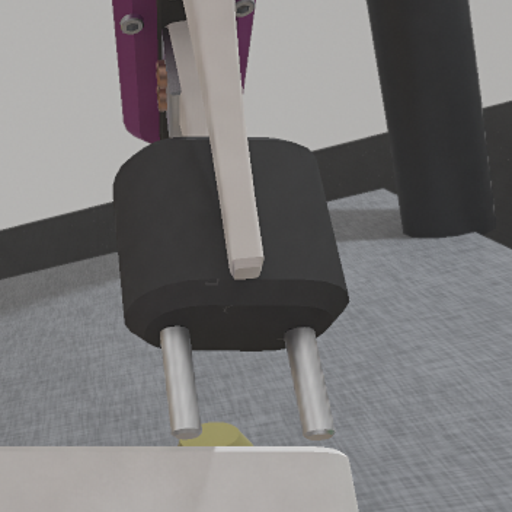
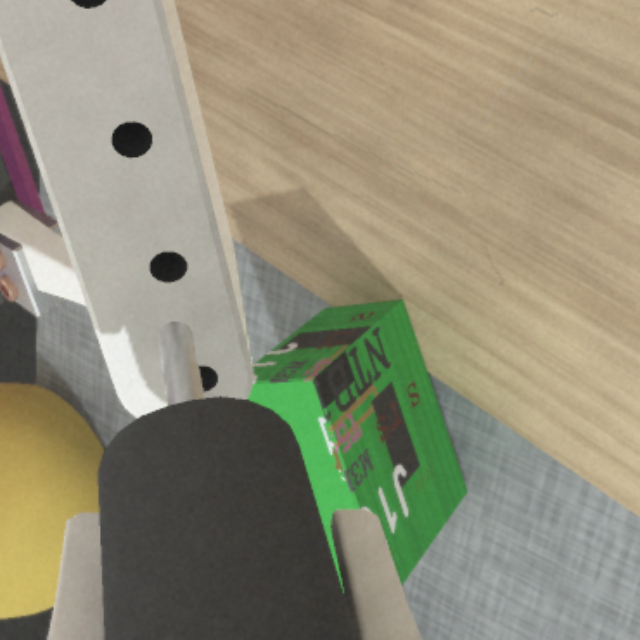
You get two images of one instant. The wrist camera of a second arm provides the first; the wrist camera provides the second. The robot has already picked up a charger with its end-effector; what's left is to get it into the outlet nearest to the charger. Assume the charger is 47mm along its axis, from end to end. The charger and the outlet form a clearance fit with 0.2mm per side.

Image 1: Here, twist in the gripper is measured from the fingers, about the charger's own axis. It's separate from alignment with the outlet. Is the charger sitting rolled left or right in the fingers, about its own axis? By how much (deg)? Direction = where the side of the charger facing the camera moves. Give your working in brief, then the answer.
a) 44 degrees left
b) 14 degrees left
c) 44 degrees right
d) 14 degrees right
Across its leading end, its midline runs from [172, 436] to [334, 437]
Square in the fingers, that would run from [170, 441] to [340, 431]
So it's rolled about 14° right
Final answer: d
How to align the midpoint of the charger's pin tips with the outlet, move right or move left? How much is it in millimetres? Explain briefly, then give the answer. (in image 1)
Leading end at [253, 436], outlet at [201, 462]
Gap along the axis ≈ 3.5 mm
Pushed straight in, it lands at [256, 461]
Its miss has a component of 54.9 px right
Scale that way ≈ 7.38 px/mm
Offset = 54.9 / 7.38 = 7.4 mm
Final answer: 7.4 mm left
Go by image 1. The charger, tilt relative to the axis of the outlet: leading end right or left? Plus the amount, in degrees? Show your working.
Leading end at [253, 436]
30 mm back along its center line: [223, 254]
If it were straight, that would be at [226, 248]
The difference has a component of 3.0 px left
At about 6.62 px/mm, that's 3.0 / 6.62 = 0.5 mm
Its back end leans asin(0.5 / 30) = 1° that way, so its leading end points right
Final answer: 1 degree right
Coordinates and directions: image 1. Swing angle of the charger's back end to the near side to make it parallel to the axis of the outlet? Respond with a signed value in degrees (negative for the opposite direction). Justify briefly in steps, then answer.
Leading end at [253, 436]
30 mm back along its center line: [223, 254]
If it were straight, that would be at [226, 248]
The difference has a component of 5.5 px to the far side
At about 2.64 px/mm, that's 5.5 / 2.64 = 2.1 mm
Its back end leans asin(2.1 / 30) = 4° that way, so its leading end points to the near side
Final answer: 4
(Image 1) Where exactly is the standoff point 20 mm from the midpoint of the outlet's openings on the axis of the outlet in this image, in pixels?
[186, 330]
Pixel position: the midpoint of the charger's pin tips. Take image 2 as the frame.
[190, 387]
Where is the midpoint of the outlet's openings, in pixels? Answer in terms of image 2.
[184, 325]
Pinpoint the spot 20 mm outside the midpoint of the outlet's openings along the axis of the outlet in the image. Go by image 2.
[193, 441]
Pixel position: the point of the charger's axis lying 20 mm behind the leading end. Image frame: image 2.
[212, 512]
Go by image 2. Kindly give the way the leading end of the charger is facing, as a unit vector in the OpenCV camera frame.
[-0.09, -0.46, 0.88]
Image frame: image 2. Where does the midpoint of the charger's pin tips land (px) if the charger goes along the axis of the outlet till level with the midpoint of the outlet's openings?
[189, 369]
